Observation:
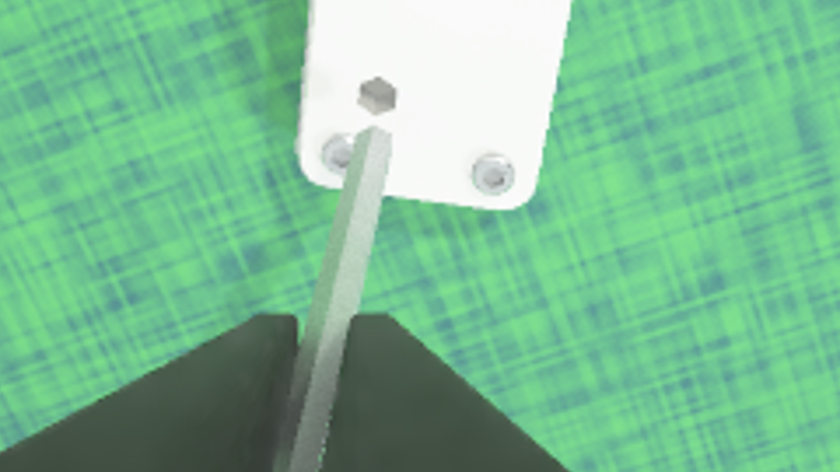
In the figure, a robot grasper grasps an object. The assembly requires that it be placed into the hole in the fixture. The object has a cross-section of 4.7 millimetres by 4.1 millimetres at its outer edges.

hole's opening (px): [377, 96]
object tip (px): [374, 141]
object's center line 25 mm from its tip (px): [347, 254]
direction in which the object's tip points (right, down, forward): [0.09, -0.52, 0.85]
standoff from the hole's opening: 0.74 cm
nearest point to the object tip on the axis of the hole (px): [373, 123]
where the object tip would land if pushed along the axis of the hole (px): [378, 114]
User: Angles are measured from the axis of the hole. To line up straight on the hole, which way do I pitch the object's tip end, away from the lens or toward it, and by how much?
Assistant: Away from the lens, 2°
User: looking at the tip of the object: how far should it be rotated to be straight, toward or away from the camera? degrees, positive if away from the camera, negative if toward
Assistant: +2°
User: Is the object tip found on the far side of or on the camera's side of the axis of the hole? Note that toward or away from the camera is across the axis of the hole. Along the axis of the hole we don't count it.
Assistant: far side
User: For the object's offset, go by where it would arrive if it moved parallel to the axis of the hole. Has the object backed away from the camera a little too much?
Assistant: Yes
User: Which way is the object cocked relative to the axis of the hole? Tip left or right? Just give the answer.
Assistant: right
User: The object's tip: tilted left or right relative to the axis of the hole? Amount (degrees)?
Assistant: 2 degrees right
